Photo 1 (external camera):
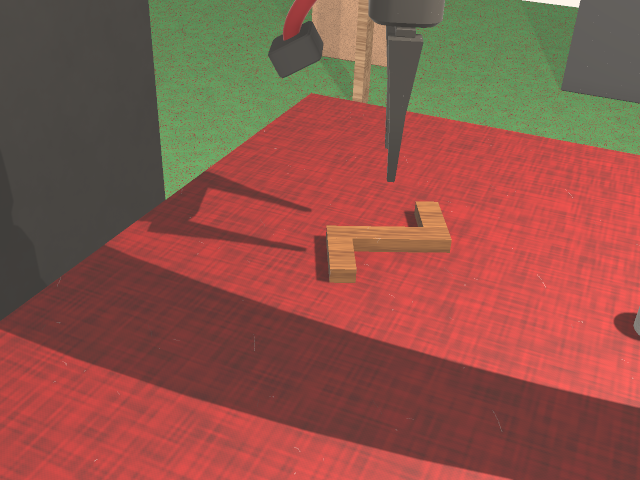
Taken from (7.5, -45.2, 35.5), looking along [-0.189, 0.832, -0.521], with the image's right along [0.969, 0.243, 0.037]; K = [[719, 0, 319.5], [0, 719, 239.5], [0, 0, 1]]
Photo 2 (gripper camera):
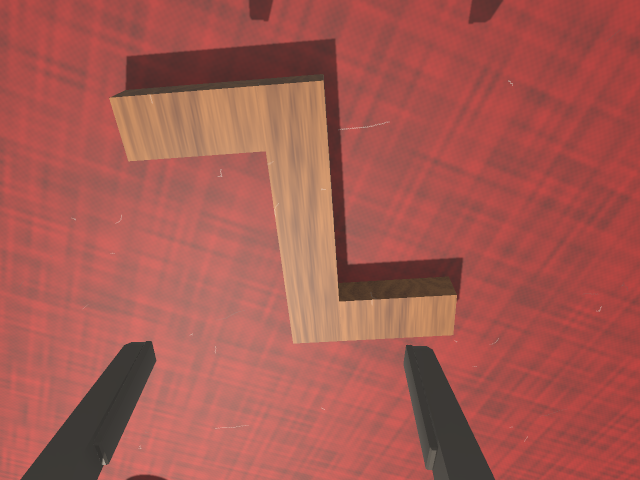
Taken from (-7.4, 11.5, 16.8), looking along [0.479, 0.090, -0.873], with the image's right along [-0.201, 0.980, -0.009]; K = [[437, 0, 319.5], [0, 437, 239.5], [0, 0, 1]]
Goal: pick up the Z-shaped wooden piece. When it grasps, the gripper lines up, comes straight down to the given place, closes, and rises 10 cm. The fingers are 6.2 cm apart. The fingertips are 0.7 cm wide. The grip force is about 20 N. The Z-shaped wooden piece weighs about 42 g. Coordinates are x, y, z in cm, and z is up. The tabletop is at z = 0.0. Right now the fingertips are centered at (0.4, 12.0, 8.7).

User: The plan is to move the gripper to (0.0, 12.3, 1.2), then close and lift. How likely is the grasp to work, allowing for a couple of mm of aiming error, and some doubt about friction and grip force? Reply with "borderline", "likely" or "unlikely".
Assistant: borderline
